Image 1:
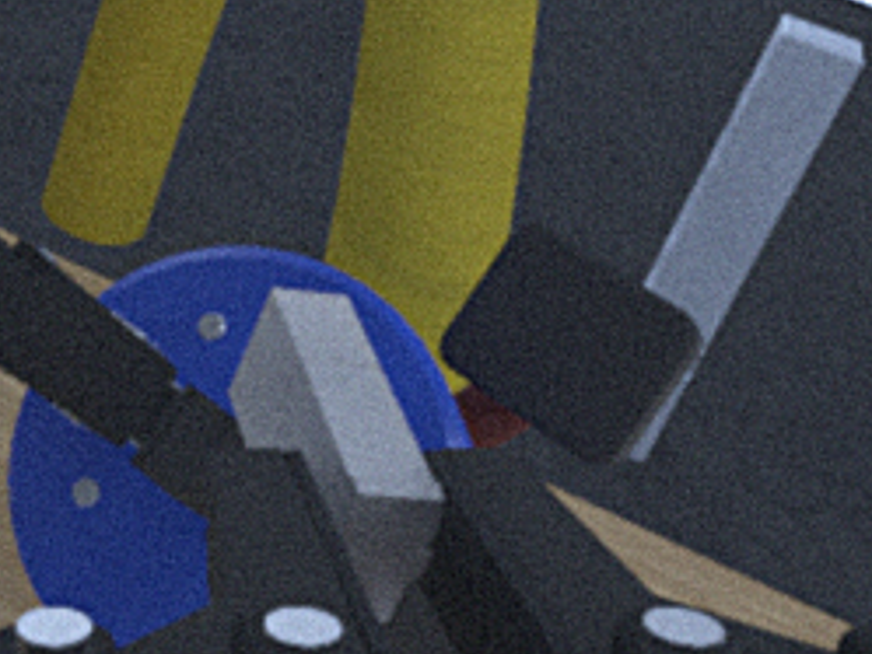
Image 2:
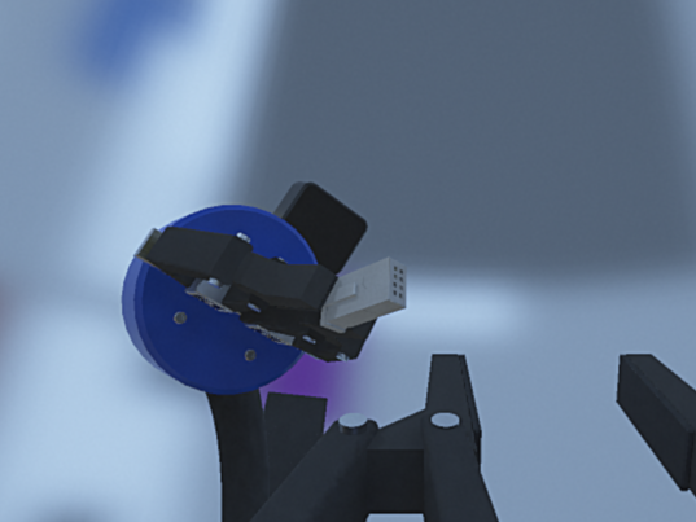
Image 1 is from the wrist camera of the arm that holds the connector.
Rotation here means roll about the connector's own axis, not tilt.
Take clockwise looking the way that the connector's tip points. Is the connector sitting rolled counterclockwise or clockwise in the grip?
Clockwise
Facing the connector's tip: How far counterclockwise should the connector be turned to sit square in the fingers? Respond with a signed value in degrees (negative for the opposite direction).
-14
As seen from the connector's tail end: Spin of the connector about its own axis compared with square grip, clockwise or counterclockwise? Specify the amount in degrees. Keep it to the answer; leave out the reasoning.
14° clockwise
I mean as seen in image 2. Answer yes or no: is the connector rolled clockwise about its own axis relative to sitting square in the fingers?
No
